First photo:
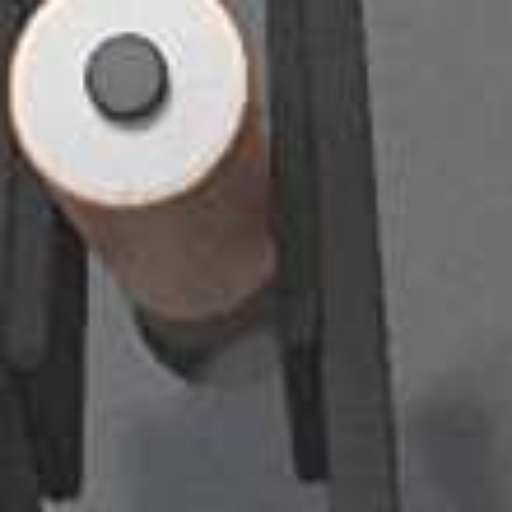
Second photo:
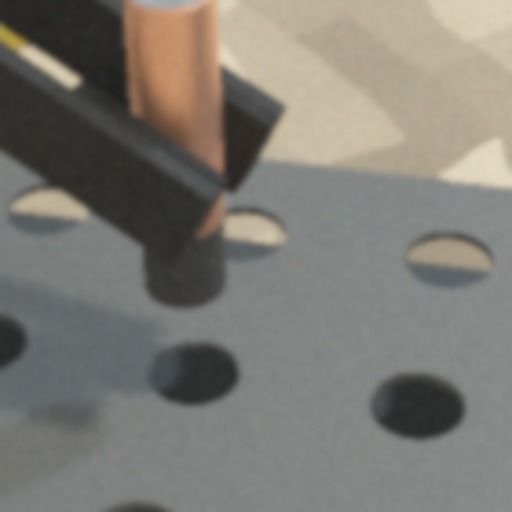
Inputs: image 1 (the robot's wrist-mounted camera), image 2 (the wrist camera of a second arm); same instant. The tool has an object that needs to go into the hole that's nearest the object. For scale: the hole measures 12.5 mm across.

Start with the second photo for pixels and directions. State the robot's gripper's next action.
It's lined up and straight, so push it straight in.
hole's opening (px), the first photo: [225, 285]
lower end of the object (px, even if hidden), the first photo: [207, 253]
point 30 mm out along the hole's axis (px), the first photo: [185, 196]
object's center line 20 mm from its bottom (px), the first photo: [177, 188]
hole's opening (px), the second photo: [193, 372]
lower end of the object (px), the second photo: [185, 284]
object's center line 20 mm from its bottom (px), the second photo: [179, 158]
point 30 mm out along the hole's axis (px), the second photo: [185, 195]
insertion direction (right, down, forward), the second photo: [0.05, 0.74, 0.67]
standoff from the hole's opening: 15.5 mm
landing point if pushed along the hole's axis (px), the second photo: [190, 371]
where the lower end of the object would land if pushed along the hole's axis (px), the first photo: [226, 294]
